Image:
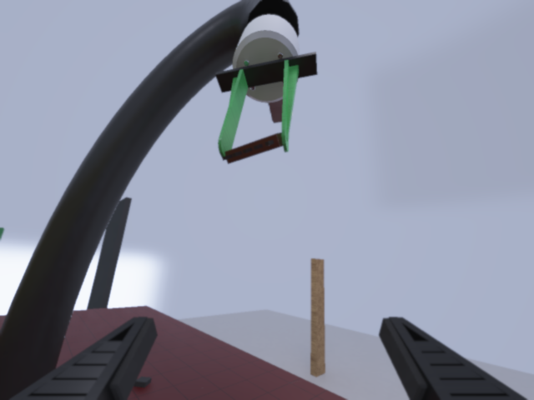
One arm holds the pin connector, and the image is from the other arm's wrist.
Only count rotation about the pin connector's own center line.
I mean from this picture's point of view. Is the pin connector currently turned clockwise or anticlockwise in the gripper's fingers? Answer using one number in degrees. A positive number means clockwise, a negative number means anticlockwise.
-11
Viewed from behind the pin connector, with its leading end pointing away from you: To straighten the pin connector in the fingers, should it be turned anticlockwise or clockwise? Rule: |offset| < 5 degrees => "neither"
anticlockwise
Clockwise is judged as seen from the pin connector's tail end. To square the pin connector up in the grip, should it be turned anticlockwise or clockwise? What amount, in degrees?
anticlockwise, 11 degrees
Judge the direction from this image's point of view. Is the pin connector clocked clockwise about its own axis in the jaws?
no
